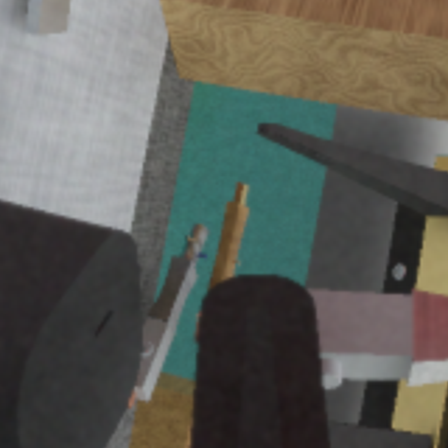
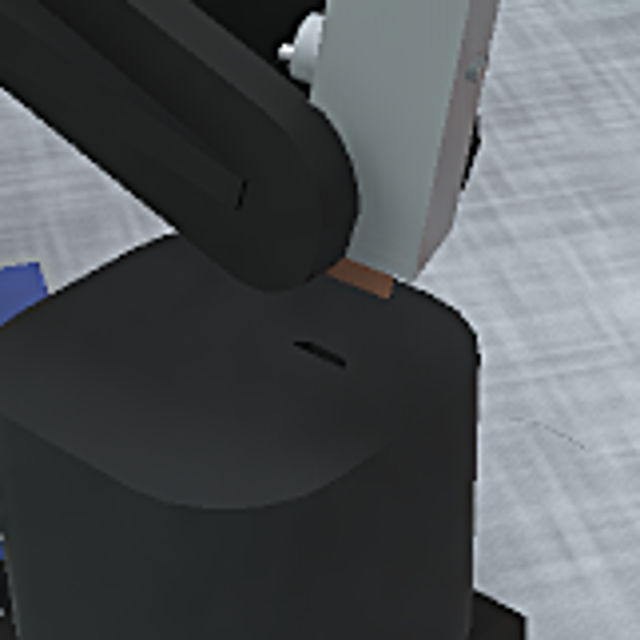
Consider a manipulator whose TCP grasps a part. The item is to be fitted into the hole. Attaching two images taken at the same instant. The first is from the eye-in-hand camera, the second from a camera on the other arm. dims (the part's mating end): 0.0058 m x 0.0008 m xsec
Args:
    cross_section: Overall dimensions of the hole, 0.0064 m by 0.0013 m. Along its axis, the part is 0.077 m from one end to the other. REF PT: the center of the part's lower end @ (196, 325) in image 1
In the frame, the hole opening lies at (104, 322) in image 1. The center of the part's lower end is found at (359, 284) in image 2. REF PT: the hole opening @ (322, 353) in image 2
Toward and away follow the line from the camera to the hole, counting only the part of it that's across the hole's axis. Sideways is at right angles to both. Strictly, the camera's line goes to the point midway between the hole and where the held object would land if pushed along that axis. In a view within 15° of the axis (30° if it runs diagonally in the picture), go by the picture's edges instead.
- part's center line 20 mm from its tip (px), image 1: (328, 334)
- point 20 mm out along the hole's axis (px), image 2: (317, 152)
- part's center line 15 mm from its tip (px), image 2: (388, 133)
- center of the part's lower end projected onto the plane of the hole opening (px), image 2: (360, 400)
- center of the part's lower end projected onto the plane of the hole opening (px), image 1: (125, 307)
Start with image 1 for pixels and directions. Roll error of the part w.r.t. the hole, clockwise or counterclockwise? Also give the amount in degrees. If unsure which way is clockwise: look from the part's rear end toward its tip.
18° counterclockwise
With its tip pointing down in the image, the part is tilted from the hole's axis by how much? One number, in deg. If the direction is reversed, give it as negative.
9
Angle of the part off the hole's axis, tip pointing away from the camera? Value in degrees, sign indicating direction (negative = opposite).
-7
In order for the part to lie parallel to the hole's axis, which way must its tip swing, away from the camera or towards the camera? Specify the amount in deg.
7° away
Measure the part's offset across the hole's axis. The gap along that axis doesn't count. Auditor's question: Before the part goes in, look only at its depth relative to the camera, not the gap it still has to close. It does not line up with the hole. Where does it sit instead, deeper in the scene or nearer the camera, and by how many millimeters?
Deeper in the scene, 8 mm
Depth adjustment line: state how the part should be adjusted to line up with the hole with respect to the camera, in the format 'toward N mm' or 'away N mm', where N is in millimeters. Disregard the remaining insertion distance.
toward 8 mm
